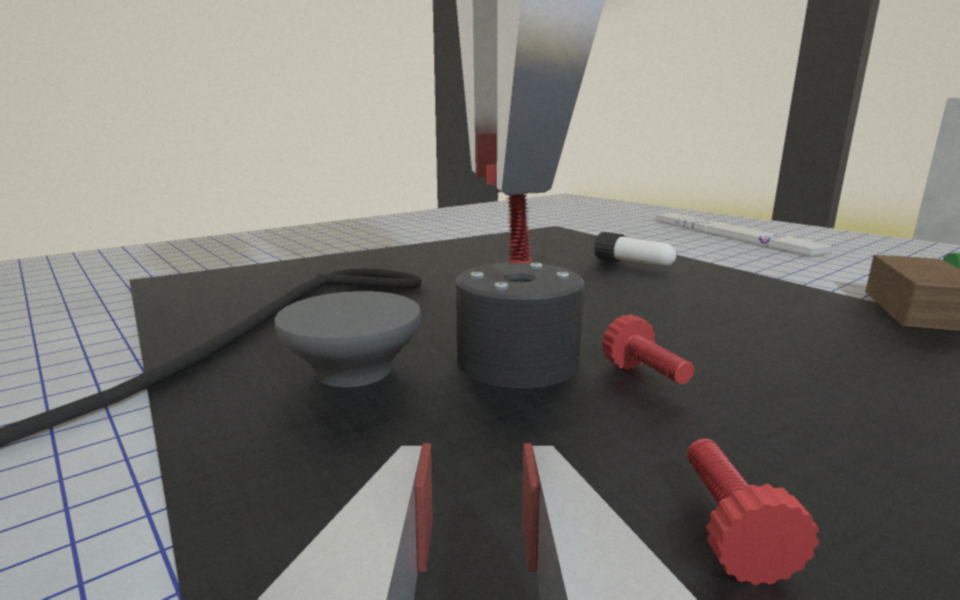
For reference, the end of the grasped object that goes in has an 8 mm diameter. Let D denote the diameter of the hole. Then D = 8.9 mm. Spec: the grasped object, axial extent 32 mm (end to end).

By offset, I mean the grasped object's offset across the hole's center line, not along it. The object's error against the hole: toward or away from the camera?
Toward
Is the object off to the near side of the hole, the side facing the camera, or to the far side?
near
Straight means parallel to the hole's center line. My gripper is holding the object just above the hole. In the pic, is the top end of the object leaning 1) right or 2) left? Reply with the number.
2
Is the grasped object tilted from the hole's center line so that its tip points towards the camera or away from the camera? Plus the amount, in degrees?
towards, 8.5 degrees
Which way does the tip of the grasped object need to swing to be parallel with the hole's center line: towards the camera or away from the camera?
away
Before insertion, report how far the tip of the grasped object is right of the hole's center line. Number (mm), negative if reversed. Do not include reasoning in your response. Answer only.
-0.1
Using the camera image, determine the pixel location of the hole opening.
[519, 277]
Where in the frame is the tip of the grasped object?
[520, 262]
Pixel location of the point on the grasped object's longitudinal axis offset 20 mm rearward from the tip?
[517, 201]
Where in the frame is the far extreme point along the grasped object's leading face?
[520, 261]
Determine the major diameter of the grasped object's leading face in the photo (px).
23 px
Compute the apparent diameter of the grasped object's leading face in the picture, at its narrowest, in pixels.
2 px
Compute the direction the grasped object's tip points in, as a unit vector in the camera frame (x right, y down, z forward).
[0.06, 0.98, 0.17]
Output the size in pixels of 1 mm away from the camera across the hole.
0.8
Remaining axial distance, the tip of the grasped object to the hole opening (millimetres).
8.7 mm
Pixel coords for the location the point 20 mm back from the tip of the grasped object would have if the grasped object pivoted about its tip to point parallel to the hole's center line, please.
[521, 201]
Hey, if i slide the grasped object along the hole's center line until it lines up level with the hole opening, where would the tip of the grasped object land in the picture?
[519, 287]
